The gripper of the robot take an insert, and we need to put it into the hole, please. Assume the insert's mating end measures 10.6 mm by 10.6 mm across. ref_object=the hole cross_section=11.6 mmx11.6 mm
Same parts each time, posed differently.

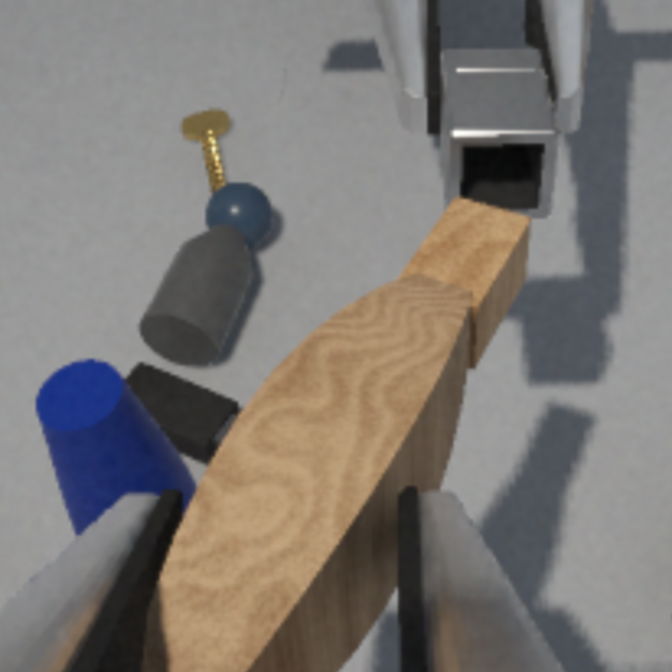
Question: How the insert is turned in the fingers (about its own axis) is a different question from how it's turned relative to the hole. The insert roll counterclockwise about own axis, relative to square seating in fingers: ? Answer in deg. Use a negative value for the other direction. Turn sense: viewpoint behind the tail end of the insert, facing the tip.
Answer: 0
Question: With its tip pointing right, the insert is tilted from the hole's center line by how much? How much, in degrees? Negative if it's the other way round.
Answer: +26
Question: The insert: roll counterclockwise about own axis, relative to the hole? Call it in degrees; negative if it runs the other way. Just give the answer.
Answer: 0
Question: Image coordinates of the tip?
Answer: (492, 236)
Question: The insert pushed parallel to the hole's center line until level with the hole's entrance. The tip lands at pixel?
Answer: (484, 178)

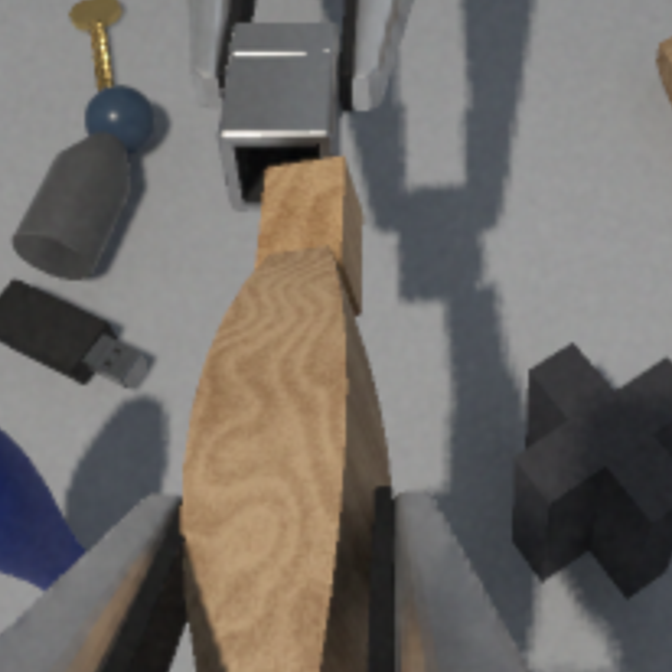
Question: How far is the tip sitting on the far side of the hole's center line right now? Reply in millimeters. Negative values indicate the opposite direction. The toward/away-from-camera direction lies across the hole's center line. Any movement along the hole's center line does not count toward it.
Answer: -2
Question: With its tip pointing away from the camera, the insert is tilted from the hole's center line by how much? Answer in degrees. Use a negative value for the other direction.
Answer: +4
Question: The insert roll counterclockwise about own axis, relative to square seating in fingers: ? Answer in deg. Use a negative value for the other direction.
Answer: +11
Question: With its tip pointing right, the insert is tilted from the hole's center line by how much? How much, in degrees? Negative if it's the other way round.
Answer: 0
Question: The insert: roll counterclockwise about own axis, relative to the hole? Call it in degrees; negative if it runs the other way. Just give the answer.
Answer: +11
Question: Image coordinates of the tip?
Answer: (315, 189)
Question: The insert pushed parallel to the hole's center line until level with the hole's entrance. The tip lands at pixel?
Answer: (317, 165)

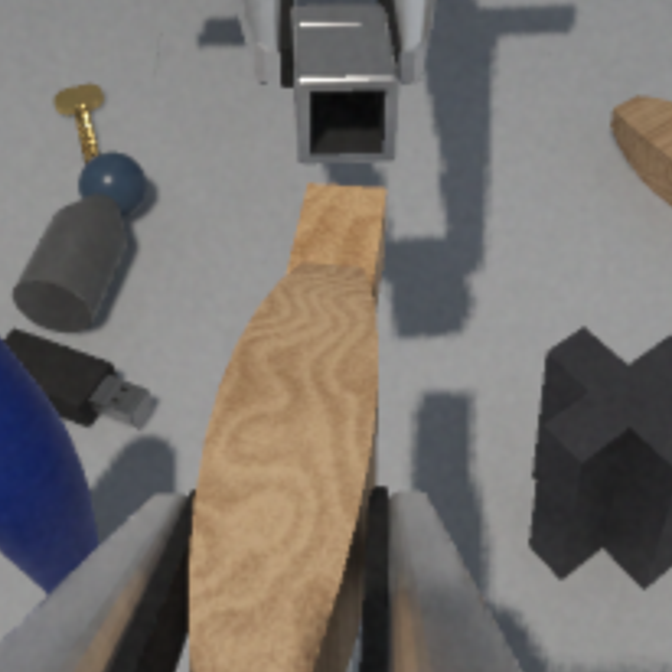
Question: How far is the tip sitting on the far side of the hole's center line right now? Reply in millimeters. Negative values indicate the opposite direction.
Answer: 0
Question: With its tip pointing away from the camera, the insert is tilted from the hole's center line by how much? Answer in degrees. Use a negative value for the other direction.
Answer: 0
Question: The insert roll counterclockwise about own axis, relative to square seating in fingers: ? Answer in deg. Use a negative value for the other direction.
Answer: -2
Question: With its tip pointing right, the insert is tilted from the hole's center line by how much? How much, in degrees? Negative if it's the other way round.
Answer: +11
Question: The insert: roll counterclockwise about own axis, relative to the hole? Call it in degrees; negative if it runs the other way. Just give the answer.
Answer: +1
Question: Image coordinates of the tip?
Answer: (347, 214)
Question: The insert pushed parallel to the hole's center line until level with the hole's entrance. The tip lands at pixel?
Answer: (338, 124)

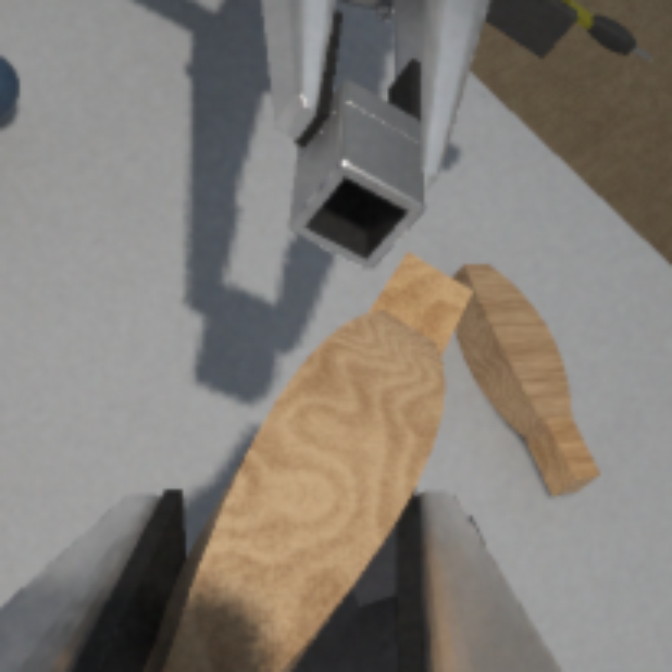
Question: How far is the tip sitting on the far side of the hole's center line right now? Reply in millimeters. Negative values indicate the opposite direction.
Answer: +2
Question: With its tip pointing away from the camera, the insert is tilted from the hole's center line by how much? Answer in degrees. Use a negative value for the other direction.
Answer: +14
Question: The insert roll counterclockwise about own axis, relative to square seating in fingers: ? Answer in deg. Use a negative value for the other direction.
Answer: -28
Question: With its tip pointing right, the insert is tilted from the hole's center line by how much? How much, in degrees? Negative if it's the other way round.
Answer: +17
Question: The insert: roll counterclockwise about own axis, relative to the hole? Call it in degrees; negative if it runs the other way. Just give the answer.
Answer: +9
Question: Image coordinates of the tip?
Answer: (423, 297)
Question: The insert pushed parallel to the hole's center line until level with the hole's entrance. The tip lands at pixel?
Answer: (421, 231)

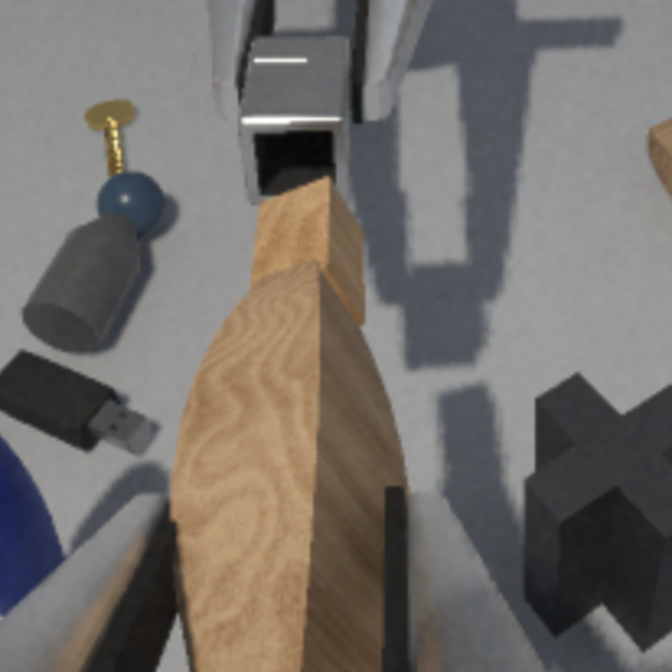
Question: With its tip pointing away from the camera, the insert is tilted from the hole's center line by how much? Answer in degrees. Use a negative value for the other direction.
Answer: -1
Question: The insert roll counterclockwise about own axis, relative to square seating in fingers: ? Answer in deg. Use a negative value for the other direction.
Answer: +24
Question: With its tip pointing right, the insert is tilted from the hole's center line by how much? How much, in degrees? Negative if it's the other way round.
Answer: -1
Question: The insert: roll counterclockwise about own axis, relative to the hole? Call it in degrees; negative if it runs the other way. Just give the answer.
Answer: +24
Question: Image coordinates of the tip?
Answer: (312, 215)
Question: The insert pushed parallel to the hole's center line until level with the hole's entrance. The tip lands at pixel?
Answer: (316, 165)

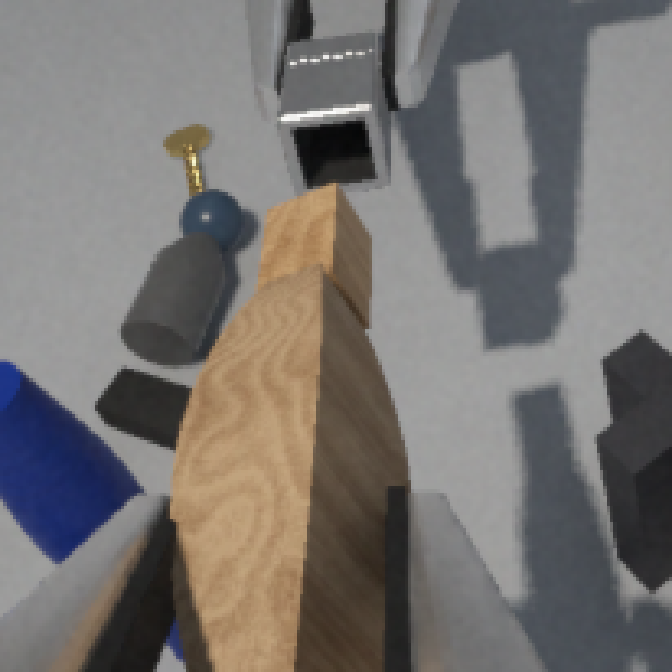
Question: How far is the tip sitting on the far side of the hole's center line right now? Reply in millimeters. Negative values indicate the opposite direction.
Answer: -3
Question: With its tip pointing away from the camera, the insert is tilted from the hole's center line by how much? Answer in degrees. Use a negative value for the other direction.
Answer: 0
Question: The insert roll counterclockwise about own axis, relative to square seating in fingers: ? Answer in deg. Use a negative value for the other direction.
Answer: +25
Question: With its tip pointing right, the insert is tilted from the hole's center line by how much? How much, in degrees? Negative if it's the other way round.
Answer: 0
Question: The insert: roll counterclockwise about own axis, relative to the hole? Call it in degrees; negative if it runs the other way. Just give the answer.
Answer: +16
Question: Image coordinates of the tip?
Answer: (320, 221)
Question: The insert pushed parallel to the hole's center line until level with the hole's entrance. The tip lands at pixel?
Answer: (326, 137)

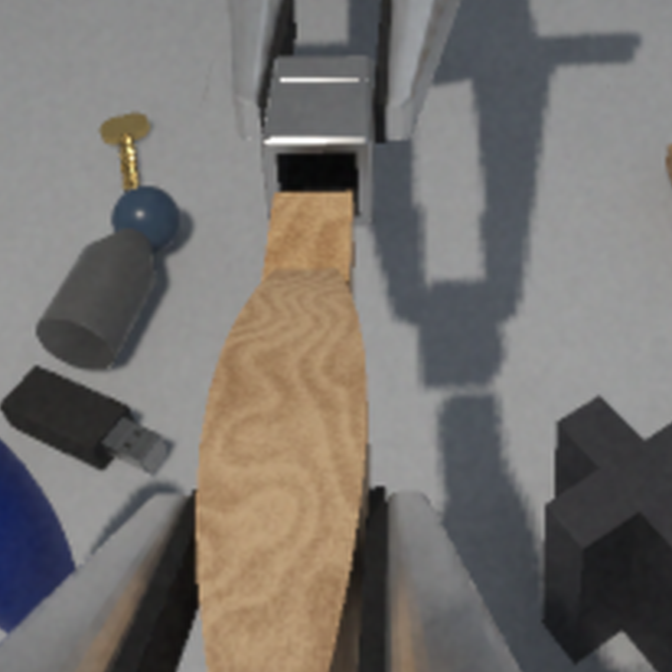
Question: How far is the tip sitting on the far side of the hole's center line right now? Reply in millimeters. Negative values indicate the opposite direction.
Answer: 0
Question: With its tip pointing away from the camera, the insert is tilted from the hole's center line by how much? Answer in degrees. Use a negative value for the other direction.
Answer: 0
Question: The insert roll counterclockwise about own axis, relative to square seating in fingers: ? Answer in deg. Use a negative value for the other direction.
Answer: 0
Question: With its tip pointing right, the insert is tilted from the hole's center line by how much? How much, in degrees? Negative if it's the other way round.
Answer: 0
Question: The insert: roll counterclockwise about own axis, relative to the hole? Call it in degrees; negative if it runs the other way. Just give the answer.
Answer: 0
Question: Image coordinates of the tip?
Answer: (315, 221)
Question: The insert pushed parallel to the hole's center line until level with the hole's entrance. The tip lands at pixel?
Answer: (318, 185)

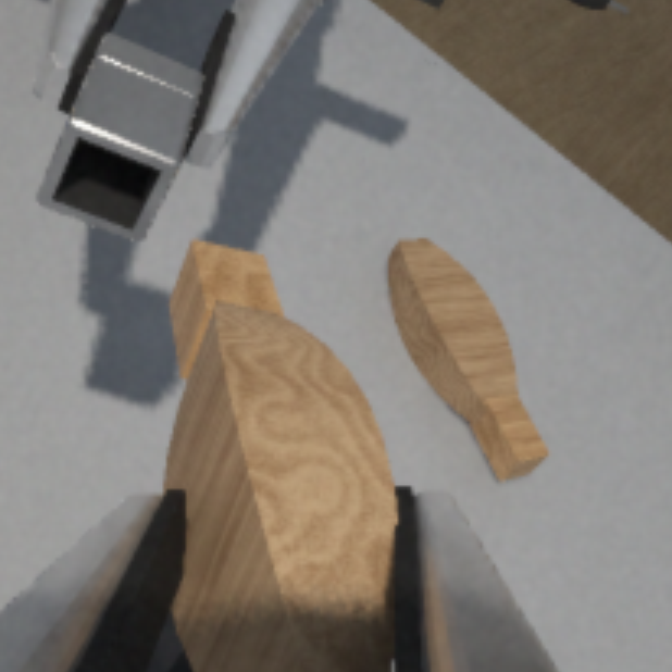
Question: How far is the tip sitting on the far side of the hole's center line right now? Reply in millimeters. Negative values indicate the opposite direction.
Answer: +9
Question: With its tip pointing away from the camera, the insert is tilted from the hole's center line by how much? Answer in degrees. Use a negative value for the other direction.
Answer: +14
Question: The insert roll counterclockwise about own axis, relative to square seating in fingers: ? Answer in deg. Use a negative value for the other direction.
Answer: -23
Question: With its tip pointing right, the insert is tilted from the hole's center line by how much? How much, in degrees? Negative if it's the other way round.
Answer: -11
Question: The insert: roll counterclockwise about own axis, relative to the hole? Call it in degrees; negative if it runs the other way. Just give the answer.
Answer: +4
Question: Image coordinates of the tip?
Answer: (216, 277)
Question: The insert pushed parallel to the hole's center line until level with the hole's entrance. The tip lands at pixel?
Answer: (218, 266)
